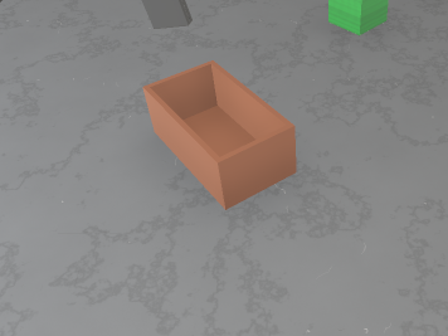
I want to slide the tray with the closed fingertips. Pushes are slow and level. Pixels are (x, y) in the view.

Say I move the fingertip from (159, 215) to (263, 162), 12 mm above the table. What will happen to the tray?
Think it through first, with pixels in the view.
In the view, it goes mostly right.
The center of mass is at (219, 133). Projected to the push's height, it's at (220, 138).
The push's line passes below the center of mass.
Pushing right, below the center of mass, turns it counterclockwise.
Answer: It slides, and turns counterclockwise by about 40° (seen from above).
